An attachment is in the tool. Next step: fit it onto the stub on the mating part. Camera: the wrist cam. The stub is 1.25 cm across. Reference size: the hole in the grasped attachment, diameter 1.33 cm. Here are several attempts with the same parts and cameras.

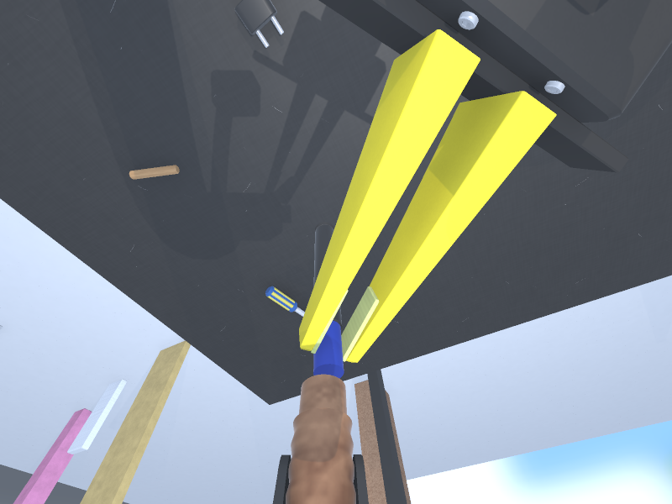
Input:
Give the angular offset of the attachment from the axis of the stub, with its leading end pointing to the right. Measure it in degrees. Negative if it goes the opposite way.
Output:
2
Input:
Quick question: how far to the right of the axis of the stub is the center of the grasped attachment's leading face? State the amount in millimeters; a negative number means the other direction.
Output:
-2
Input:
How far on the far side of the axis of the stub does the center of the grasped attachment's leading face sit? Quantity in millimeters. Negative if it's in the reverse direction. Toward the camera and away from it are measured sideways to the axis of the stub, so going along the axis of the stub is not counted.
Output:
-3
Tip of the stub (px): [328, 372]
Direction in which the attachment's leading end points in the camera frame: [-0.02, -0.52, 0.85]

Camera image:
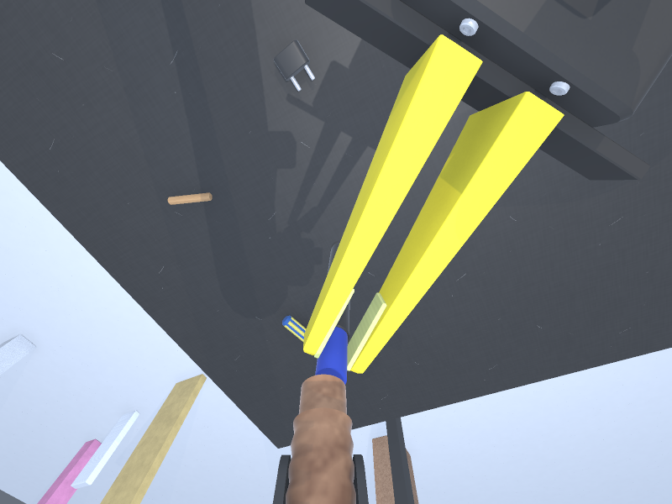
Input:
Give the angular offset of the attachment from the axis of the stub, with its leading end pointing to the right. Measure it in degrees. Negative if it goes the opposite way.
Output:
-4
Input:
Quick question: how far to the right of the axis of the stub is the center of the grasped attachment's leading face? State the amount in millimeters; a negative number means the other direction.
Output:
-2
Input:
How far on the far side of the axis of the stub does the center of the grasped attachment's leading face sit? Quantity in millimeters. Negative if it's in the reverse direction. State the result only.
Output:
1
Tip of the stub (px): [330, 379]
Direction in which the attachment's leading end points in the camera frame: [-0.02, -0.52, 0.85]
